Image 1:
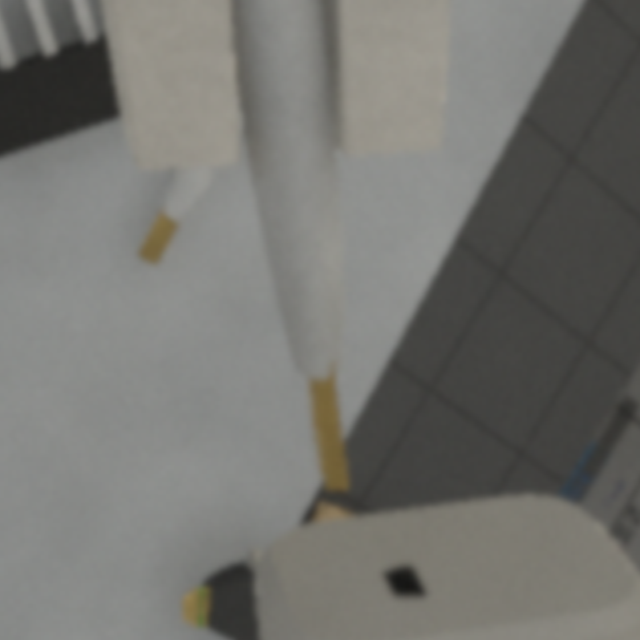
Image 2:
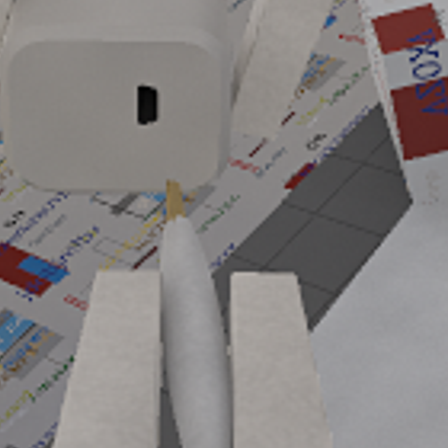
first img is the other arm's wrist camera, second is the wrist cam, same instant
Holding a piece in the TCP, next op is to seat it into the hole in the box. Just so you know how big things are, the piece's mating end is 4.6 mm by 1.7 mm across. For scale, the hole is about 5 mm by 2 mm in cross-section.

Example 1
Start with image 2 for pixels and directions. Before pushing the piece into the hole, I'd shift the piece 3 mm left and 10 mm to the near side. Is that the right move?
Not yet. Tilt the piece's tail end 4 degrees left and 7 degrees to the far side, pivoting on its tip. Then make that move, and slide it straight in.
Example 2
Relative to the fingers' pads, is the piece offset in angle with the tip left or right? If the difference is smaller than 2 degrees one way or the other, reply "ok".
left
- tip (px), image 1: (332, 476)
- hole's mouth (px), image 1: (404, 582)
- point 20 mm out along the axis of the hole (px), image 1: (392, 317)
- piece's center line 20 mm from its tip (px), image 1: (301, 229)
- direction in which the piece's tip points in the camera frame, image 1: [0.07, 0.82, 0.57]
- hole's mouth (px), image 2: (147, 105)
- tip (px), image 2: (173, 196)
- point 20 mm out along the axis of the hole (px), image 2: (142, 198)
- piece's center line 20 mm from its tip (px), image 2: (185, 281)
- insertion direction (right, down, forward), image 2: [0.00, -0.55, 0.84]
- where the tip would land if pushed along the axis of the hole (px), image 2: (173, 175)
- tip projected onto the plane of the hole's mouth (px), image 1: (336, 532)
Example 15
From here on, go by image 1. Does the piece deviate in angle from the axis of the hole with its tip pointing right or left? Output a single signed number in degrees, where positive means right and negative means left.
+3
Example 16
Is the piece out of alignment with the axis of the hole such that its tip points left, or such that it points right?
right
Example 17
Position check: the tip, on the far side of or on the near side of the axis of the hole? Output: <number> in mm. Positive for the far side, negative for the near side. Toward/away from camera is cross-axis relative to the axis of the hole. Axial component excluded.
+9
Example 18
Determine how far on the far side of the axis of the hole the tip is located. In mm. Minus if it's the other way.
+9
